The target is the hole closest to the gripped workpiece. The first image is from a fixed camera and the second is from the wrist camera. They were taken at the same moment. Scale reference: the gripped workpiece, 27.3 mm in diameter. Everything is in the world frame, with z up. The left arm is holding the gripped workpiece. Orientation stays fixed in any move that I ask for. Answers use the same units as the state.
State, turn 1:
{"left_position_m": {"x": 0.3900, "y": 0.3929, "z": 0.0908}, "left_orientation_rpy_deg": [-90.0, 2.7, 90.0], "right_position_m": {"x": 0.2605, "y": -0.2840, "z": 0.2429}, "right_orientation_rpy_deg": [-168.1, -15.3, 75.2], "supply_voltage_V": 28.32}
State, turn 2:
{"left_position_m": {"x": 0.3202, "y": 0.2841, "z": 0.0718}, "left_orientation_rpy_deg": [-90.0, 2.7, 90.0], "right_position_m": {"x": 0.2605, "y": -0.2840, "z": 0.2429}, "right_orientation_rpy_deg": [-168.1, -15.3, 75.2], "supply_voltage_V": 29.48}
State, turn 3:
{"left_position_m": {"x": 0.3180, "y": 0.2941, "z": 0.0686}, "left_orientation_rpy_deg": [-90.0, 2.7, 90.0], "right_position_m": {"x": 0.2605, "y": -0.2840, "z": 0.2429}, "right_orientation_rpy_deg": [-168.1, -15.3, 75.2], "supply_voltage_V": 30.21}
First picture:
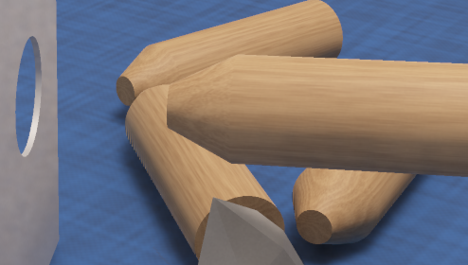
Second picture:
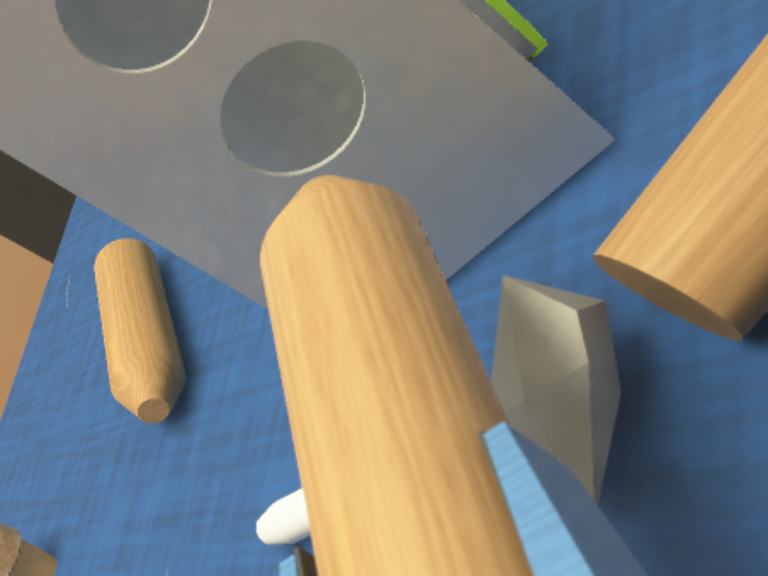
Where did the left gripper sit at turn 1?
{"x": 0.3900, "y": 0.3929, "z": 0.0908}
